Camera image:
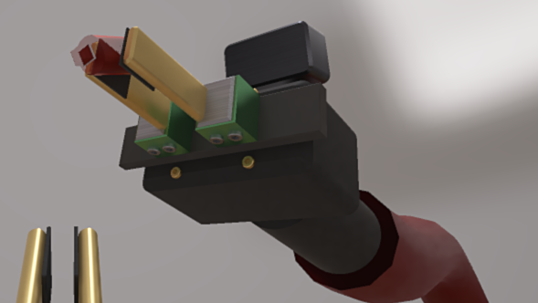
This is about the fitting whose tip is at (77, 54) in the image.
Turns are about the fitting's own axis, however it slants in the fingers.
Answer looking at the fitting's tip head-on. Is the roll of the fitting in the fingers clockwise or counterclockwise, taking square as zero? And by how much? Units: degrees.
counterclockwise, 14°
